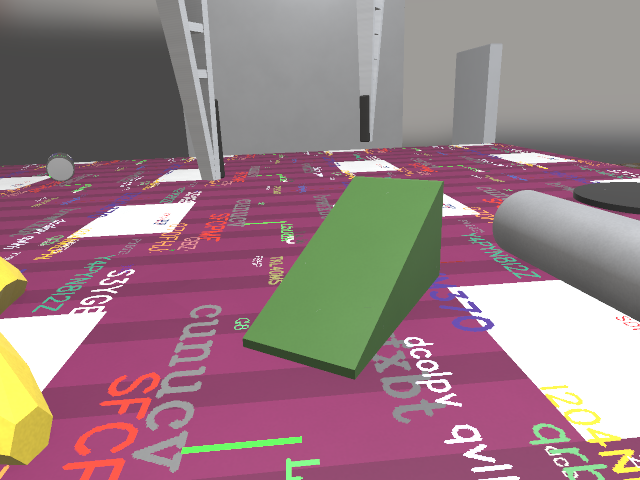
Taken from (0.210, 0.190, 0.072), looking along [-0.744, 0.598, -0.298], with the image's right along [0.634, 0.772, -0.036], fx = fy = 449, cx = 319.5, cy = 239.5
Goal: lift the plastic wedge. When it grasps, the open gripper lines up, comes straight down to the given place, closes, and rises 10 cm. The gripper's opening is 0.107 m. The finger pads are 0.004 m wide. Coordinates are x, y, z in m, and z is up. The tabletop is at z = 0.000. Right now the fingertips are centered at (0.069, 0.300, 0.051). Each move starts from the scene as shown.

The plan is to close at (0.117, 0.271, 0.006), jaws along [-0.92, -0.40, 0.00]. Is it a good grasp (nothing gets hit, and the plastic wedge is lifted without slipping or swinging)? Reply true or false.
true

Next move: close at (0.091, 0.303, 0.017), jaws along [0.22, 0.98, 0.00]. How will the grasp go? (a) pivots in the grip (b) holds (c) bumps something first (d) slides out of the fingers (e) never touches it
d
